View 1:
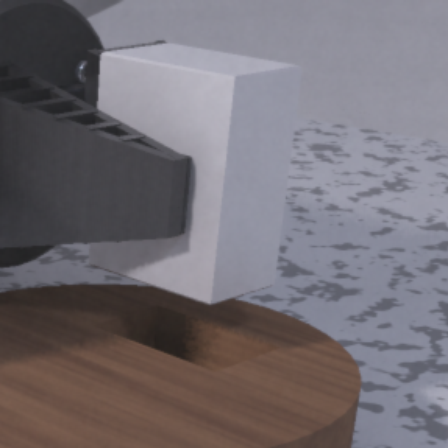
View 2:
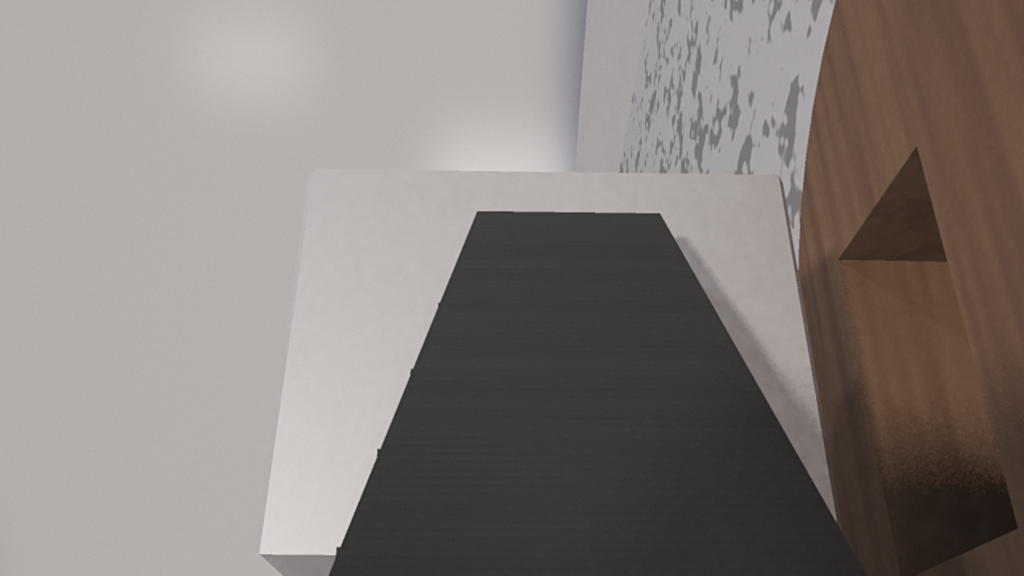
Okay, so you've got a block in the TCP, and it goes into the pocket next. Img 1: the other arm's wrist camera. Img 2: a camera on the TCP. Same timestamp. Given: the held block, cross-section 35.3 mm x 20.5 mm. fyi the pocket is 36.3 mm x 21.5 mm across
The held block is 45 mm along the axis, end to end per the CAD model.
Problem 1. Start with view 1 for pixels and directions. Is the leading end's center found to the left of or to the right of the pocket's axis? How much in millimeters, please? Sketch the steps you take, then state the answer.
Leading end at x=179, y=276, pocket at x=184, y=336
Gap along the axis ≈ 13.0 mm
Pushed straight in, it lands at x=174, y=333
Its miss has a component of 10.1 px to the left
Scale that way ≈ 4.56 px/mm
Offset = 10.1 / 4.56 = 2.2 mm
Answer: left, 2.2 mm
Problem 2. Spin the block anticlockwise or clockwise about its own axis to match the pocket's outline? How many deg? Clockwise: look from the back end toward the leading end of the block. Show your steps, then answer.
Across its leading end, its midline runs from x=122, y=257 to x=241, y=295
Matched to the pocket, that would run from x=122, y=257 to x=240, y=295
So it's rolled about 0°
Answer: 0°
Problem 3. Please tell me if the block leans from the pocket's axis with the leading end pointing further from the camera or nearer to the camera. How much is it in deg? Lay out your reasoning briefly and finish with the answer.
If it were straight, the block would be seen about 72° from end-on
It's seen about 73° from end-on
Its back end leans 73 - 72 = 1° further from the camera, so its leading end points nearer to the camera
Answer: nearer, 1°
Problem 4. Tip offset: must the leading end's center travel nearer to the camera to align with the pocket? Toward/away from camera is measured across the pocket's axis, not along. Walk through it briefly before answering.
View 1: leading end at x=179, y=276, pocket at x=184, y=336
View 2: leading end at x=779, y=391, pocket at x=908, y=365
Let g be the gap along the axis, d the offset away from view 1's camera, and s the offset to the right in view 1
s ≈ -2.2 mm
In view 1 it looks 12.8 mm out along the axis: 0.94 g + 0.34 d = 12.8
In view 2 it looks 2.6 mm across the axis (down is positive): 0.9 d - 0.43 s = 2.6
Solving: g = 13.0 mm, d = 1.8 mm
Answer: yes
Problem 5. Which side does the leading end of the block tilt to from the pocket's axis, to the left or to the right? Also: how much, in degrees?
left, 1°
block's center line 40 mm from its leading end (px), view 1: x=197, y=82
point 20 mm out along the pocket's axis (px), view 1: x=192, y=247
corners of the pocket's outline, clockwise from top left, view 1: x=91, y=325, x=157, y=305, x=281, y=347, x=215, y=371
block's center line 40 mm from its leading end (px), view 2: x=355, y=386
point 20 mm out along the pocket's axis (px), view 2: x=702, y=362
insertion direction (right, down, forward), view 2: [1.00, 0.02, 0.02]
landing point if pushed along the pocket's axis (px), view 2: x=915, y=393
